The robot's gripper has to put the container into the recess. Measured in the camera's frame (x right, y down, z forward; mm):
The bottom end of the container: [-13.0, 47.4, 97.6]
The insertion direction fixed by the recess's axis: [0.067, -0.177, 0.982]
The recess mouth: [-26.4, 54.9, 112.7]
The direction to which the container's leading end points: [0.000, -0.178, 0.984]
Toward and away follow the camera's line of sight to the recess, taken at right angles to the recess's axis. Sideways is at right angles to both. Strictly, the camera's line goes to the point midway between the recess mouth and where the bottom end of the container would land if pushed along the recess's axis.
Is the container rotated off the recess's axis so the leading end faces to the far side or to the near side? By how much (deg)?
1 deg to the far side

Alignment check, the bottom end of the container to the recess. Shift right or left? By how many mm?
9.8 mm left

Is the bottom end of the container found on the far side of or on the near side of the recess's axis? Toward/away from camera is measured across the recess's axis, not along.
near side

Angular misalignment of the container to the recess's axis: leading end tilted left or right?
left
